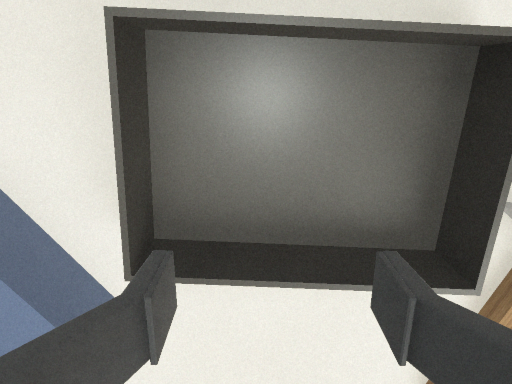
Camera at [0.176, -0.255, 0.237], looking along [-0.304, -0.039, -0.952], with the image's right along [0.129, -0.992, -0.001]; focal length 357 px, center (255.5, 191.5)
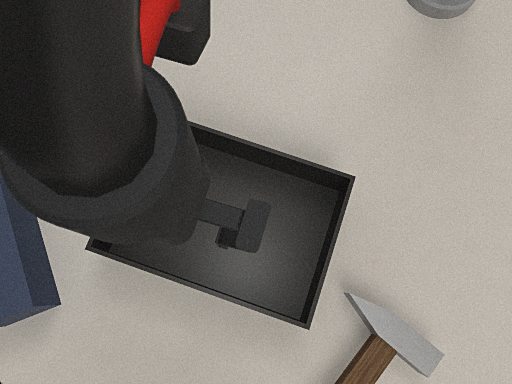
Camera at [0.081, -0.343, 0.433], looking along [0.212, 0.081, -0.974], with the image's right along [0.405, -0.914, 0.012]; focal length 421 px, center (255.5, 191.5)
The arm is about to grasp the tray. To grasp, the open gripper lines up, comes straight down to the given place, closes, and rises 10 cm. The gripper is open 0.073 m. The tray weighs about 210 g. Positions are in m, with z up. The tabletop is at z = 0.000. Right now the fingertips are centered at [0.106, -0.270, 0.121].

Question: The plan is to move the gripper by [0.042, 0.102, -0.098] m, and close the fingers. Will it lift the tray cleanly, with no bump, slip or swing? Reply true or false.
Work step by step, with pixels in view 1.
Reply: Open fingertips: [41, 105] and [166, 106]
Their height above the table: 0.023 m
Way in: clear.
The fingers overlap it by 0.031 m from their tips.
Width at the pads: 0.003 m
Once gripped, the pads press on it head-on.
Weight: about 210 g
Center of mass: [306, 155], 0.106 m horizontally from the middle of where it's gripped
The pads can hold that.
Answer: true
